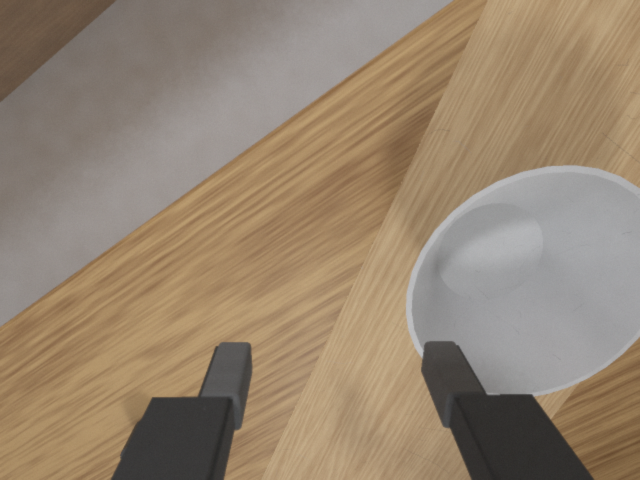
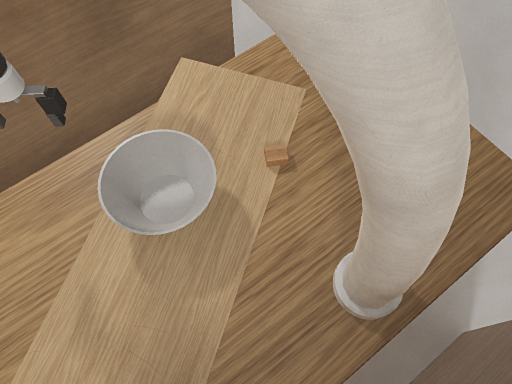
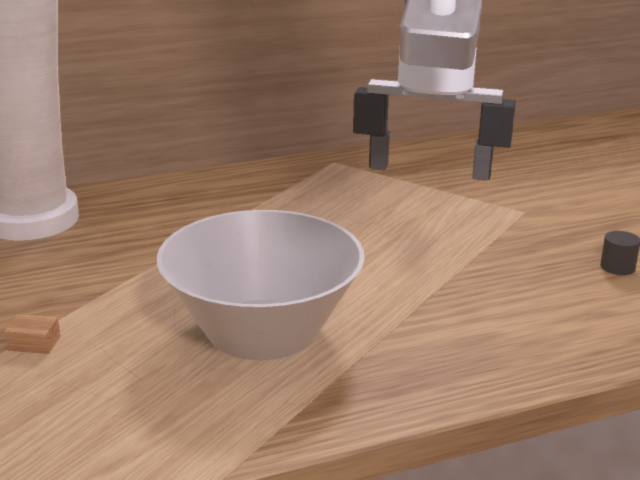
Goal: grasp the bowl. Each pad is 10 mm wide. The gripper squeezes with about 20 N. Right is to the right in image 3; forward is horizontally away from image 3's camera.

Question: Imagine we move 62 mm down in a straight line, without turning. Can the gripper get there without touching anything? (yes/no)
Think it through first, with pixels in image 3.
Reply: Path of the gripper's tip: [429, 171] to [424, 253]
Height above the table: 161 mm to 99 mm
Nothing is in the way.
Answer: yes
